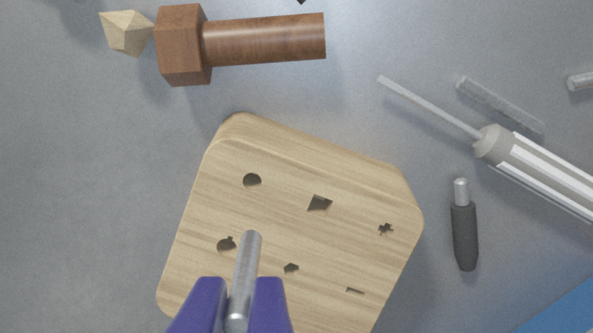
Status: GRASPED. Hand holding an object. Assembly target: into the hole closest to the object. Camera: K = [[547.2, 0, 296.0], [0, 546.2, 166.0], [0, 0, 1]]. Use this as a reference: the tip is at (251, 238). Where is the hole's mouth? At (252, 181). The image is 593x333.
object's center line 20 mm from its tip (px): (244, 279)
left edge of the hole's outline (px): (242, 179)
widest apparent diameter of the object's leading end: 18 px
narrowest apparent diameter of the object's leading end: 16 px
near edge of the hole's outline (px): (254, 172)
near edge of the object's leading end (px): (253, 230)
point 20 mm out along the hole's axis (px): (245, 205)
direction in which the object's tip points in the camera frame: [0.00, -0.34, 0.94]
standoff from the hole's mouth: 43 mm
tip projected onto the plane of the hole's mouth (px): (263, 179)
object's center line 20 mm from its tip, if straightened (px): (243, 279)
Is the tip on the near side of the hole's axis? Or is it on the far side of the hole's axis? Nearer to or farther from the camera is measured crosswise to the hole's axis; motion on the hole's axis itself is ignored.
near side
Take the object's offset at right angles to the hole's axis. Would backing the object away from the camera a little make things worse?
No
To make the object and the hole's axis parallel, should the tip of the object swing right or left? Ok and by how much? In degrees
1 degree right
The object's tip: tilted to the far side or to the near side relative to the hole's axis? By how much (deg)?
0 degrees
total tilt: 1 degree
